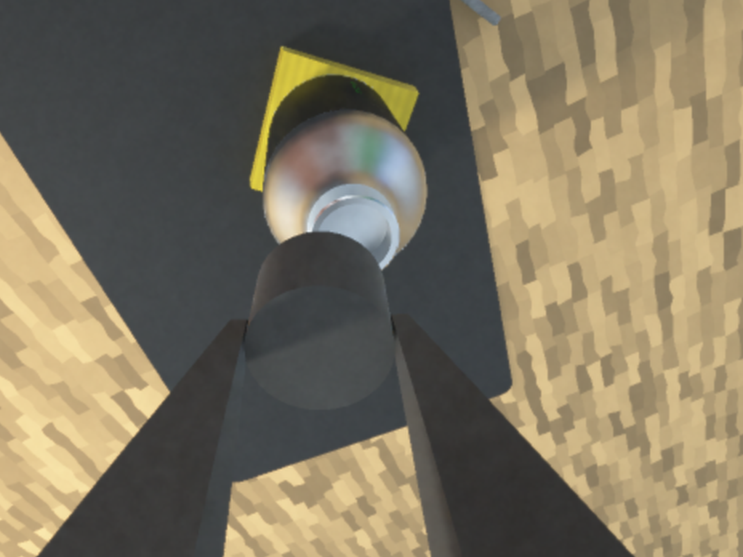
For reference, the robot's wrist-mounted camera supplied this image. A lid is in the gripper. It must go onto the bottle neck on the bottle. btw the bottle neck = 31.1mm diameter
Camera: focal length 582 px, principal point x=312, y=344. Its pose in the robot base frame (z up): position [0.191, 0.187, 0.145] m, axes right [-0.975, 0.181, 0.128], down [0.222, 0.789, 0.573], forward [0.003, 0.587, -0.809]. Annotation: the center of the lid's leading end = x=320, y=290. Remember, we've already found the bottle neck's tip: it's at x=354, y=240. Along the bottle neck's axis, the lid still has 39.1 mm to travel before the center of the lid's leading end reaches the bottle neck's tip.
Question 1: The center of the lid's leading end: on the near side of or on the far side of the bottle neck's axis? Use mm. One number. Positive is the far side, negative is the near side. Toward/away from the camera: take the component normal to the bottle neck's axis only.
-4.5
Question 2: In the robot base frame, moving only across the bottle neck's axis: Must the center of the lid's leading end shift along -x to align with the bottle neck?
yes
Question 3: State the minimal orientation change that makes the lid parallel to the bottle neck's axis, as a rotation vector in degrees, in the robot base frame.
[0, -3, 0]
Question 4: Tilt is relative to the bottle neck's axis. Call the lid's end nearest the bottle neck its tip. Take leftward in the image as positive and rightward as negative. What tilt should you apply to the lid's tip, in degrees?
3°
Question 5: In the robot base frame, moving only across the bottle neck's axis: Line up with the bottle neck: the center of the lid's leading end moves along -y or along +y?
+y
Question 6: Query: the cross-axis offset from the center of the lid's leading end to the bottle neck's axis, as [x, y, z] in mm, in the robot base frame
[-12.6, 4.6, 1.3]
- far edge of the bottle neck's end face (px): x=360, y=278
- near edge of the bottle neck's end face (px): x=348, y=198
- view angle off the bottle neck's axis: 24 deg
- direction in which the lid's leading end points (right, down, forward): [0.02, -0.56, 0.83]
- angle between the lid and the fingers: 2 deg
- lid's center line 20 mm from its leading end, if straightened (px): x=324, y=328
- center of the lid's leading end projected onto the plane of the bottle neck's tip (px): x=315, y=234
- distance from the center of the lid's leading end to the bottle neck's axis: 13.5 mm
